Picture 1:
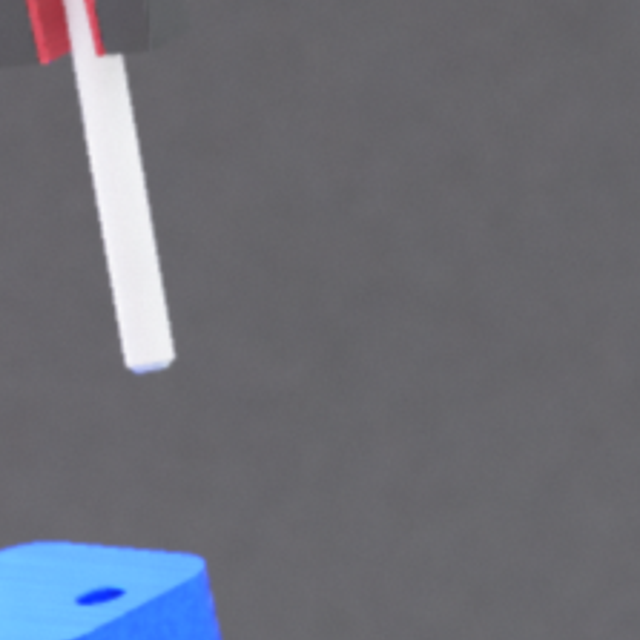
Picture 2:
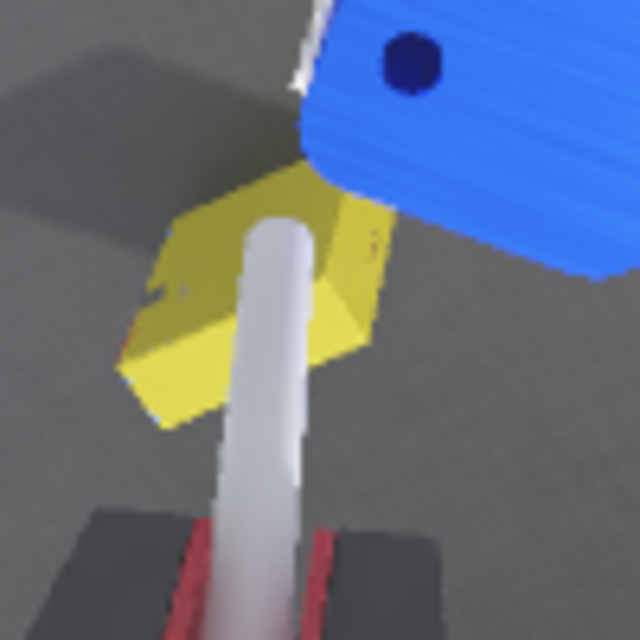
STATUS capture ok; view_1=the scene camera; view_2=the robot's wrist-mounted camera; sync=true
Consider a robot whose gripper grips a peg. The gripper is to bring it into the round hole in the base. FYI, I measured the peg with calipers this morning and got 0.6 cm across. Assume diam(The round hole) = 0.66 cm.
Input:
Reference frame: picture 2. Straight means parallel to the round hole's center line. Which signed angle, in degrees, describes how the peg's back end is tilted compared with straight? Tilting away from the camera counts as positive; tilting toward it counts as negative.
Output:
+11°
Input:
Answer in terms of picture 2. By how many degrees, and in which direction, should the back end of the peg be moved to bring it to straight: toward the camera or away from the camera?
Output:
11°, toward the camera
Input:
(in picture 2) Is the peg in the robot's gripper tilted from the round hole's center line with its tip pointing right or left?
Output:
Left
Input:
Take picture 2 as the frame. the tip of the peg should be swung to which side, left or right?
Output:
right
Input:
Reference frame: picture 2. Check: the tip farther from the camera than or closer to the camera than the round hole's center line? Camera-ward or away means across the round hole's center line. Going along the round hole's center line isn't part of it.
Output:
Farther
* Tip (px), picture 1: (151, 368)
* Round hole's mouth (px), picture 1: (100, 595)
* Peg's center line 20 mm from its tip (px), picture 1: (125, 217)
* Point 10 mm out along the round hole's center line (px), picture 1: (84, 523)
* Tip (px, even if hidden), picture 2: (279, 239)
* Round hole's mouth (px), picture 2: (411, 65)
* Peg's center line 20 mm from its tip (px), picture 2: (267, 384)
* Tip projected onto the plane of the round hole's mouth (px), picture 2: (307, 132)
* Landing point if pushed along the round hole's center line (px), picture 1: (196, 570)
